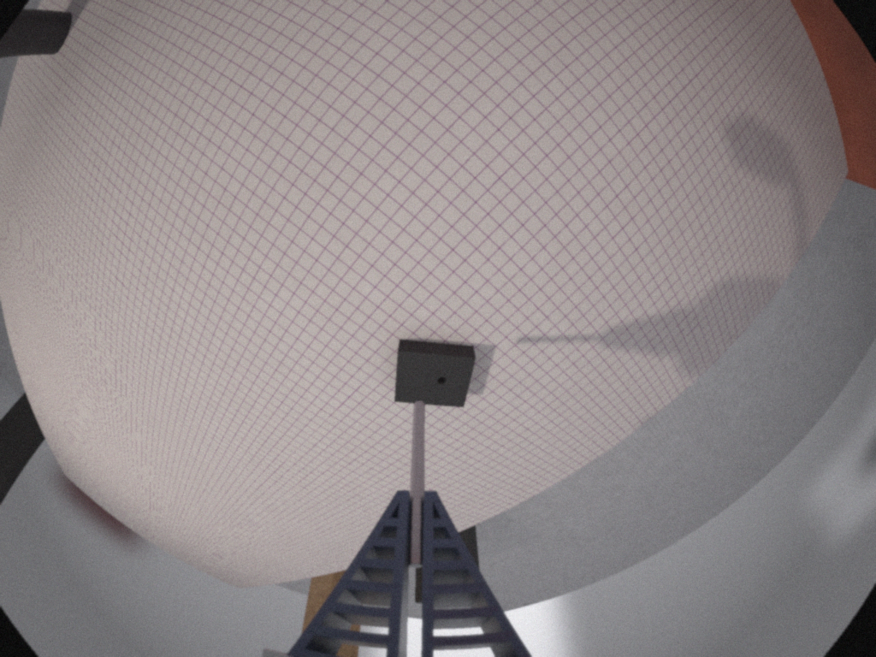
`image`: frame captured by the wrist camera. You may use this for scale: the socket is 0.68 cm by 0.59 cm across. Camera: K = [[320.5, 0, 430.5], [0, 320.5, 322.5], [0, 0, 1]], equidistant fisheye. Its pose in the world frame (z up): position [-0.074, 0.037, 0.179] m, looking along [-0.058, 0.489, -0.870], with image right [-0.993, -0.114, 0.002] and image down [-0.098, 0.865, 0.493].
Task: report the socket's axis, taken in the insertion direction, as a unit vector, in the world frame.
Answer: [0.00, 0.00, -1.00]
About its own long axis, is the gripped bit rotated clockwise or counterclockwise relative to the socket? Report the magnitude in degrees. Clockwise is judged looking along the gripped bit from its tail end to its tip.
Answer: Unclear from this view: probably between 1° clockwise and 34° counterclockwise. A closer look or another angle would help.
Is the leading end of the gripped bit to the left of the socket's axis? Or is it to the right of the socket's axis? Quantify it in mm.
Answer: 13.4 mm left
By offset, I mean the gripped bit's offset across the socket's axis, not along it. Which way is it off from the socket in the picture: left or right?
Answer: Left
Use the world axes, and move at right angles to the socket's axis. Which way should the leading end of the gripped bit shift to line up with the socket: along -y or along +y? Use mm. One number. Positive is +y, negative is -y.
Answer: 19.3
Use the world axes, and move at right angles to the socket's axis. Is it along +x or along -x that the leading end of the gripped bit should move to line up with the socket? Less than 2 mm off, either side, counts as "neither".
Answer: -x
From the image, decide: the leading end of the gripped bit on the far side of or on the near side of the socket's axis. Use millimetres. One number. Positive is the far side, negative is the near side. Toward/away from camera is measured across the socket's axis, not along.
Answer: -21.1
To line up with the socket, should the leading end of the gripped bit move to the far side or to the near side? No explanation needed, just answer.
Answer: far side
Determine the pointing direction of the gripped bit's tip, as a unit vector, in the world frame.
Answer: [0.01, -0.01, -1.00]
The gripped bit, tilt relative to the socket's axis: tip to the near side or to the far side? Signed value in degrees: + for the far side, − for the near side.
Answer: -1
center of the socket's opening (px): (442, 380)
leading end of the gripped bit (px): (419, 404)
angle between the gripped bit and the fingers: 1°
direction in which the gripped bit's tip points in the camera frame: [-0.01, -0.50, 0.86]
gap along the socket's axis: 44.2 mm
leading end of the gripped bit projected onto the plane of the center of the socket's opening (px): (421, 355)
